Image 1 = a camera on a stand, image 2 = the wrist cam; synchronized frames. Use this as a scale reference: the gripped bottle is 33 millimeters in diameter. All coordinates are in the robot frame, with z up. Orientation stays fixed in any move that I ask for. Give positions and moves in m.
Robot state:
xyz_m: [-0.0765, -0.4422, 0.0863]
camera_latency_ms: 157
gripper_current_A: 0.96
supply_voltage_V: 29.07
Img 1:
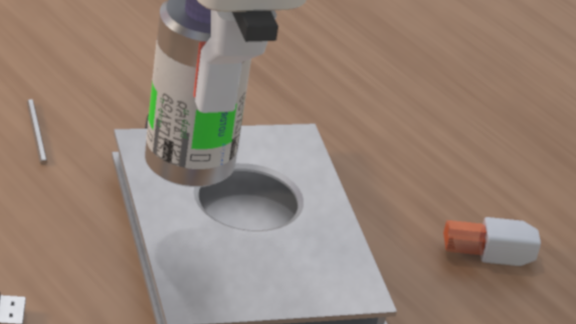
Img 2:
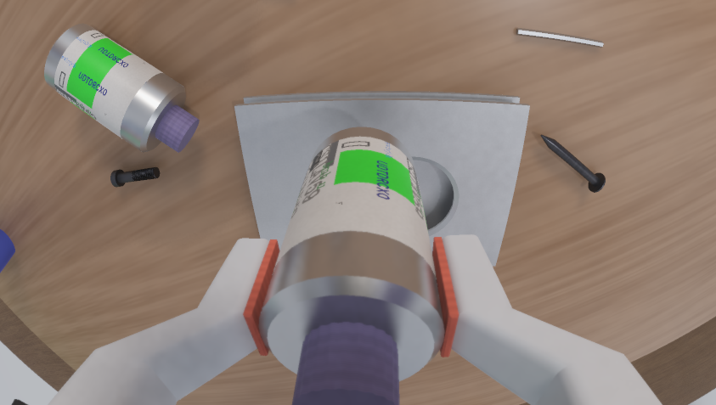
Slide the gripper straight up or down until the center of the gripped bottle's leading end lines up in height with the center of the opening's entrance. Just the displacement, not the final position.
[0.0000, 0.0000, -0.0317]

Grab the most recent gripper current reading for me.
0.96 A
